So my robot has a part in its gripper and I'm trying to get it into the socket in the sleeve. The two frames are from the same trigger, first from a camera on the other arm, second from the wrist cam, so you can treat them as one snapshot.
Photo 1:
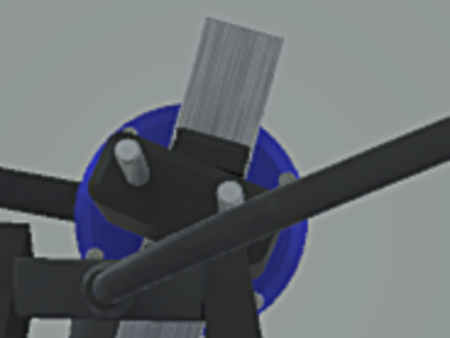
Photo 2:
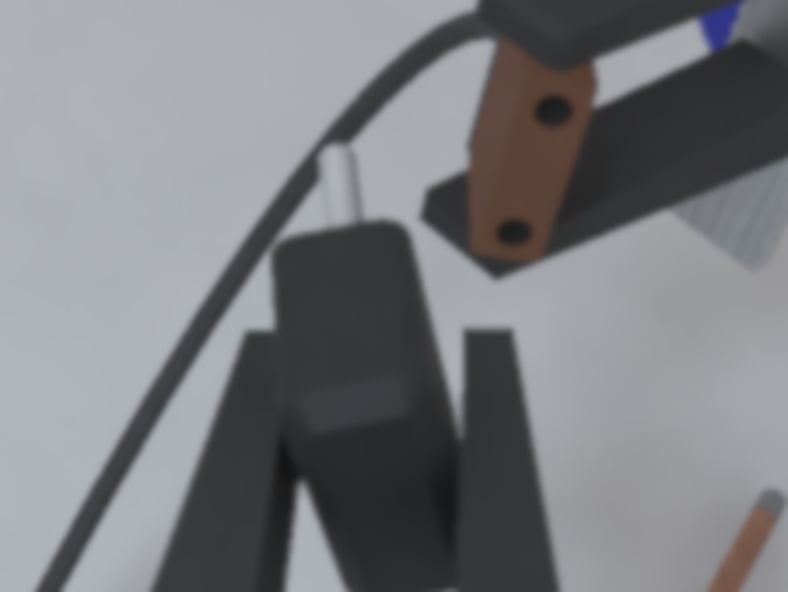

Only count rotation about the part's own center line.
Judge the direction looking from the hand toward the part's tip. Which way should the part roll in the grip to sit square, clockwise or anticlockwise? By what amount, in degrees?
Clockwise, 7°
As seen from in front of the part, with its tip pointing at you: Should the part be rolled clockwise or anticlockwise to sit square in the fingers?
Anticlockwise
